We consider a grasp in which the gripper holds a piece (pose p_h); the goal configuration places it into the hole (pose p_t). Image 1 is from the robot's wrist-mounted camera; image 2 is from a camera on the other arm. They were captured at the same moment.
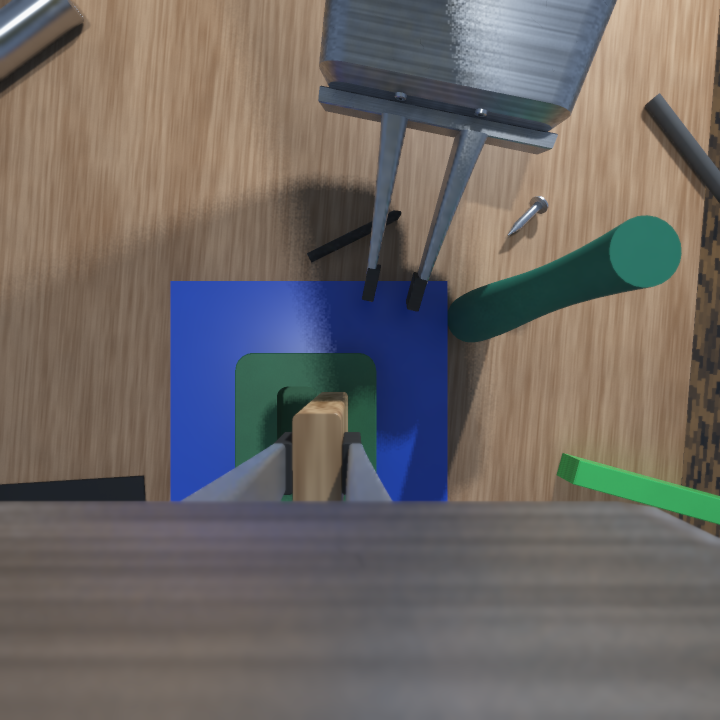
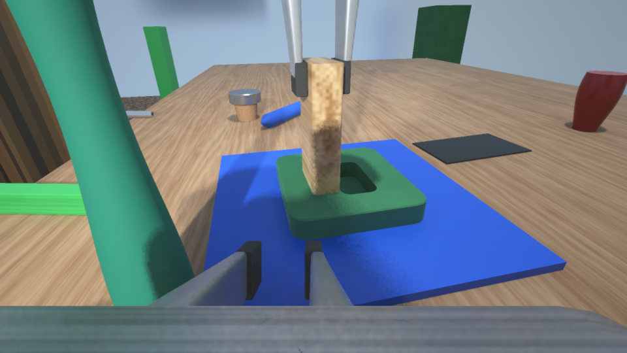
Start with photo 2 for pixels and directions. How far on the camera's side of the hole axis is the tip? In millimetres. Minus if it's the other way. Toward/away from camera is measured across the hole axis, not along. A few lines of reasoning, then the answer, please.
Photo 2: tip at (319, 179), hole at (349, 176)
Photo 1: tip at (333, 425), hole at (297, 426)
Let g be the gap along the axis, d the offset away from photo 2's camera, and s the offset to the right in photo 2
s ≈ -20.8 mm
In photo 2 it looks -3.2 mm out along the axis: 0.89 g + 0.45 d + 0.03 s = -3.2
In photo 1 it looks -14.3 mm out along the axis: 0.26 g + 0.87 d + 0.41 s = -14.3
Solving: g = 0.5 mm, d = -6.8 mm
So: 6.8

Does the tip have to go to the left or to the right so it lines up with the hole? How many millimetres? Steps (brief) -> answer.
Tip at (319, 179), hole at (349, 176)
Gap along the axis ≈ 0.4 mm
Pushed straight in, it lands at (319, 180)
Its miss has a component of 30.1 px to the left
Scale that way ≈ 1.45 px/mm
Offset = 30.1 / 1.45 = 20.8 mm
So: Right, 20.8 mm

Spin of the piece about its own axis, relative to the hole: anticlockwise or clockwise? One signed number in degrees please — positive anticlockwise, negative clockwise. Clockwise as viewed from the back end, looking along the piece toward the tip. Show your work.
Across its tip, its midline runs from (307, 181) to (331, 178)
Matched to the hole, that would run from (307, 181) to (331, 178)
So it's rolled about 0°
So: 0
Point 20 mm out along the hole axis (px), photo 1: (290, 433)
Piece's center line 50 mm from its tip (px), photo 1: (324, 449)
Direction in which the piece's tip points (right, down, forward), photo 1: [0.01, -0.01, 1.00]
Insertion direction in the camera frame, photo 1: [0.00, 0.00, 1.00]
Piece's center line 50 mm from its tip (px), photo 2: (319, 106)
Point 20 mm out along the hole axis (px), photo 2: (350, 149)
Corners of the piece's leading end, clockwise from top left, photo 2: (301, 168), (324, 166), (340, 192), (313, 195)
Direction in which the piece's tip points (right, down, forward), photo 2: [0.01, 0.90, 0.45]
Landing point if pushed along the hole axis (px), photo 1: (333, 425)
